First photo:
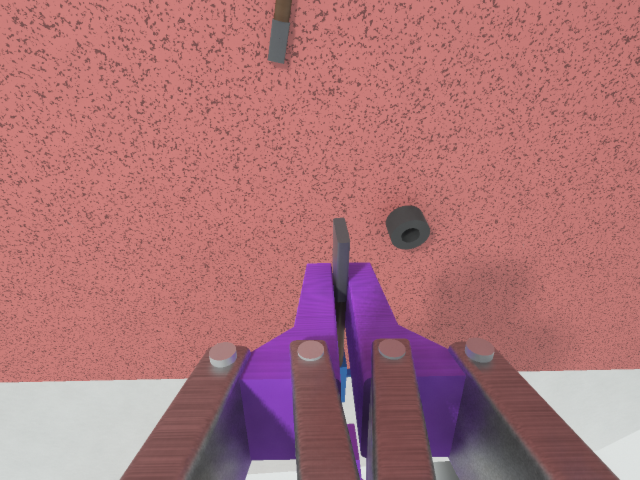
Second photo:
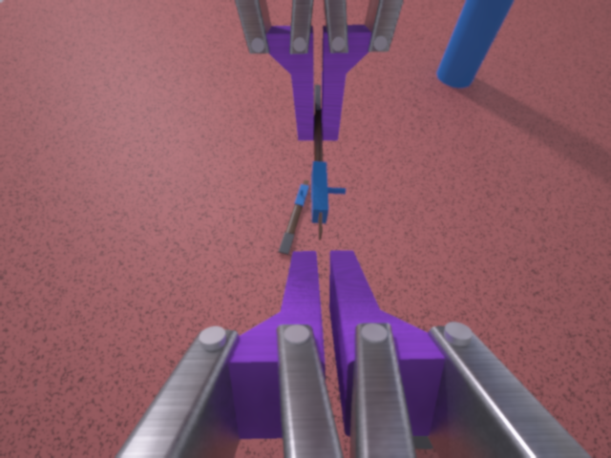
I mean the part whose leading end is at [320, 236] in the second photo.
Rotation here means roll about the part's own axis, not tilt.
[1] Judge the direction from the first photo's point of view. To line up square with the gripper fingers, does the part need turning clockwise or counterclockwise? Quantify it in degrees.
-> 5 deg clockwise
